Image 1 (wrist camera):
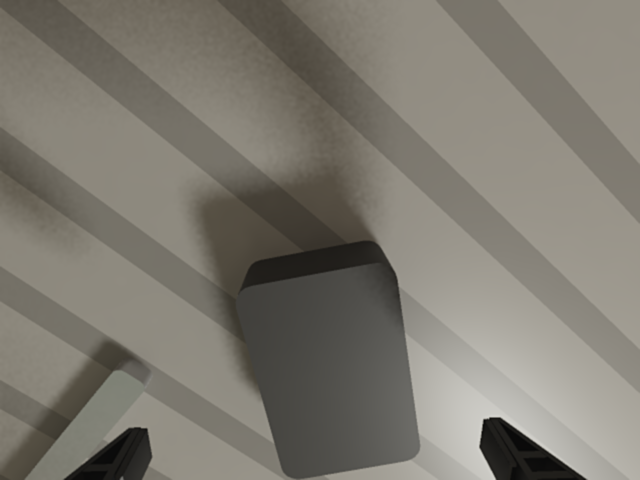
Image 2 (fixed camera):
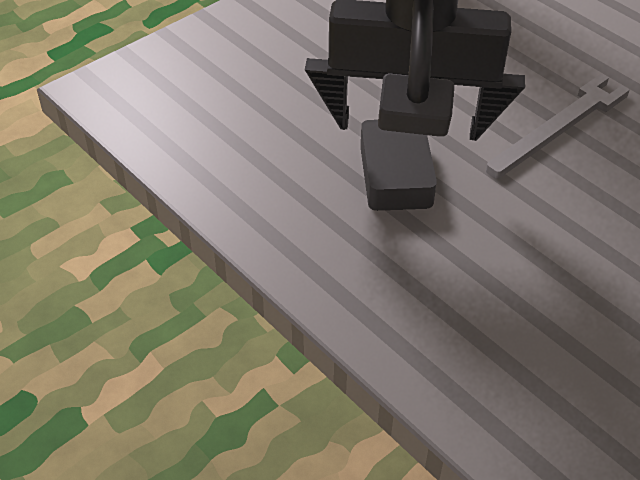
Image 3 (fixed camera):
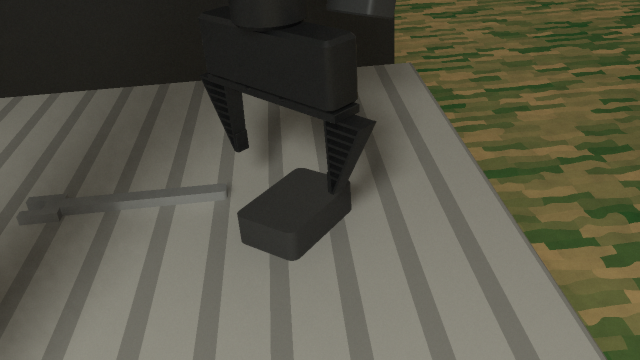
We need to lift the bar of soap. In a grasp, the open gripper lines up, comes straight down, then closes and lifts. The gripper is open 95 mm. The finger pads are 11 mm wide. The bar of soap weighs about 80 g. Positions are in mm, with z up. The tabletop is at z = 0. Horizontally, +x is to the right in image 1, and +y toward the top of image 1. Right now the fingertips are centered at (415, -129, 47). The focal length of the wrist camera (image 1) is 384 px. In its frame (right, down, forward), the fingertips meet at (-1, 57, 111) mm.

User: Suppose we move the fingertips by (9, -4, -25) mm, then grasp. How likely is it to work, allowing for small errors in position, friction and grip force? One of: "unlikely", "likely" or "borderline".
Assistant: borderline
